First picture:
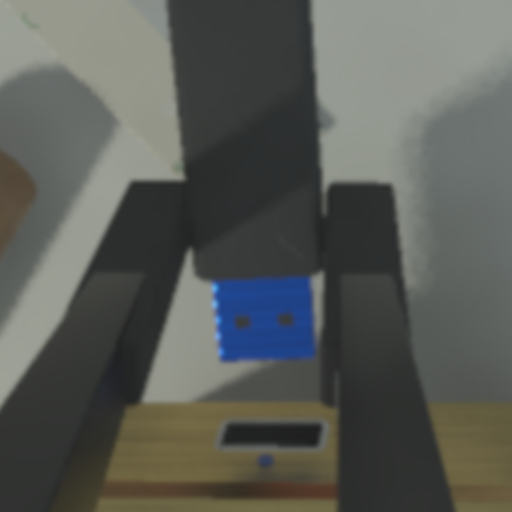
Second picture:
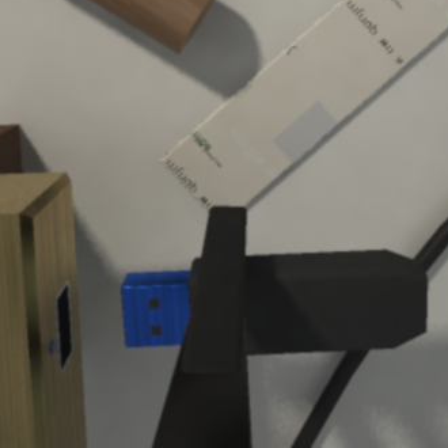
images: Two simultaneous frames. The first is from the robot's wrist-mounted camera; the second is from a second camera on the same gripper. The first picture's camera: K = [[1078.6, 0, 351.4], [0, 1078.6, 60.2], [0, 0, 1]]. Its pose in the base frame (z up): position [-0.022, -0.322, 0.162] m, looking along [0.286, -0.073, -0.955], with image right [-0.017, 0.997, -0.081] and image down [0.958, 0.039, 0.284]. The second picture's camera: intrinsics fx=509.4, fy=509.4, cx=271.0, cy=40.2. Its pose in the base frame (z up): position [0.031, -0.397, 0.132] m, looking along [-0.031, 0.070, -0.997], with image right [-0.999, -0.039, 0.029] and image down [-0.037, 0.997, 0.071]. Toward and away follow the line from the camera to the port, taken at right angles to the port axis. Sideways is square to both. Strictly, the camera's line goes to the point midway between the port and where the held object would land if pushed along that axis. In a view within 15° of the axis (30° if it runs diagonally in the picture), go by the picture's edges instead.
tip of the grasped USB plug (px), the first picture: [268, 351]
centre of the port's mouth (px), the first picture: [272, 434]
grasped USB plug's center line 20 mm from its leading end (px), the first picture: [256, 206]
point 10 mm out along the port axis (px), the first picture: [266, 365]
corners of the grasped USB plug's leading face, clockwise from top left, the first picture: [223, 344], [316, 340], [315, 359], [219, 363]
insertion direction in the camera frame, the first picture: [0.05, 0.96, 0.28]
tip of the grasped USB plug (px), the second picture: [125, 309]
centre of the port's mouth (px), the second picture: [64, 326]
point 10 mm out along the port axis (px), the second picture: [122, 323]
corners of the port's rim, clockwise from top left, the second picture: [67, 283], [71, 350], [60, 371], [56, 299]
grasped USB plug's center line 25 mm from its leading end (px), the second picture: [264, 303]
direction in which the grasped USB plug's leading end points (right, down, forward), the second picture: [-1.00, 0.03, -0.03]
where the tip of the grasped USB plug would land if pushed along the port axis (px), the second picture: [71, 312]
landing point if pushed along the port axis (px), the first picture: [274, 418]

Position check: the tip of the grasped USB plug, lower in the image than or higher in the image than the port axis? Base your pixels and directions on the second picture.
higher

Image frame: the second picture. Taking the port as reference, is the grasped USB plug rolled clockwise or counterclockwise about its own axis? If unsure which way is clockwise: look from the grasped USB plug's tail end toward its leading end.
counterclockwise

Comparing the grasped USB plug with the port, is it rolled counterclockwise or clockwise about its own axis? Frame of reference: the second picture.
counterclockwise

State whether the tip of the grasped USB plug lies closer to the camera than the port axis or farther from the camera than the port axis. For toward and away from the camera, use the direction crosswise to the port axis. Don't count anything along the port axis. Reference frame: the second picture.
farther

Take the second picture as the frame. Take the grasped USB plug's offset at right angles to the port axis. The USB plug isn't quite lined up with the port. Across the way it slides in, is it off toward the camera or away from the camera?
away
